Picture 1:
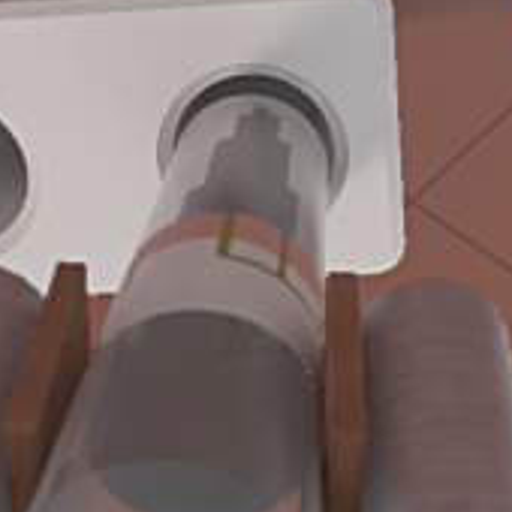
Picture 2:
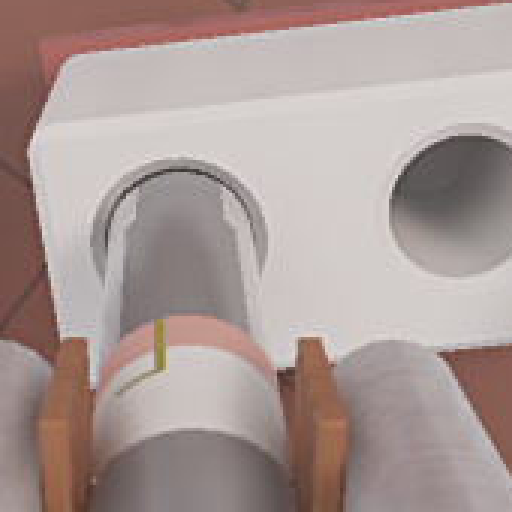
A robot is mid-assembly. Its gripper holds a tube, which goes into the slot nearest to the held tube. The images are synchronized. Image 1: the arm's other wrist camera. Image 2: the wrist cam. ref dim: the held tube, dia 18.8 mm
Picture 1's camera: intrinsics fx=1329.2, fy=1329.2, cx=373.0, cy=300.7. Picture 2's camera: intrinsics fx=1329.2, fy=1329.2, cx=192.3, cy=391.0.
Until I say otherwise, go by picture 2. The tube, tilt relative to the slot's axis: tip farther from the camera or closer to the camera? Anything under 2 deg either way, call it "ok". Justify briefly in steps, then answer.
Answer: Tip at [180, 237]
50 mm back along its center line: [188, 423]
If it were straight, that would be at [176, 402]
The difference has a component of 20.8 px farther from the camera
At about 9.04 px/mm, that's 20.8 / 9.04 = 2.3 mm
Its back end leans asin(2.3 / 50) = 3° that way, so its tip points closer to the camera
=> closer
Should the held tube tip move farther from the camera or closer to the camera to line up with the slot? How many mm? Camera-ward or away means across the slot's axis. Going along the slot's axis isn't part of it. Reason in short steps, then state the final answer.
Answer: Picture 2: tip at [180, 237], slot at [179, 244]
Picture 1: tip at [251, 167], slot at [253, 157]
Let g be the gap along the axis, d the offset away from picture 2's camera, and s the offset to the right in picture 2
s ≈ 0.1 mm
In picture 2 it looks -0.9 mm out along the axis: 0.33 g + 0.94 d = -0.9
In picture 1 it looks 1.3 mm out along the axis: 0.33 g - 0.94 d + 0.05 s = 1.3
Solving: g = 0.6 mm, d = -1.2 mm
=> farther, 1.2 mm
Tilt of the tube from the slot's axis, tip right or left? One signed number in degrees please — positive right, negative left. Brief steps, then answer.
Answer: Tip at [180, 237]
50 mm back along its center line: [188, 423]
If it were straight, that would be at [176, 402]
The difference has a component of 12.9 px right
At about 10.09 px/mm, that's 12.9 / 10.09 = 1.3 mm
Its back end leans asin(1.3 / 50) = 1° that way, so its tip points left
=> -1
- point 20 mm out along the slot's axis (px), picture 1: [246, 216]
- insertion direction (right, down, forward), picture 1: [-0.05, -0.43, 0.90]
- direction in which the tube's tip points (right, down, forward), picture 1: [-0.03, -0.38, 0.92]
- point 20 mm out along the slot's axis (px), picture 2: [178, 299]
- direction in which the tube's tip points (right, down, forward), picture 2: [-0.02, -0.47, 0.88]
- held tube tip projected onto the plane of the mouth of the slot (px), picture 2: [180, 235]
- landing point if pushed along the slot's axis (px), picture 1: [251, 166]
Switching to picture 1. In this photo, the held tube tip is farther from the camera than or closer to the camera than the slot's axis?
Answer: farther
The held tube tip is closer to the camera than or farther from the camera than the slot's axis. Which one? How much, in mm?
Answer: farther, 1.2 mm
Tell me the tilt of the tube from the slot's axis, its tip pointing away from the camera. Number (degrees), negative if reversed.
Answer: 3
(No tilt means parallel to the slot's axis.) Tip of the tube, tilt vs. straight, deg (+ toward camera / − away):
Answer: -3°
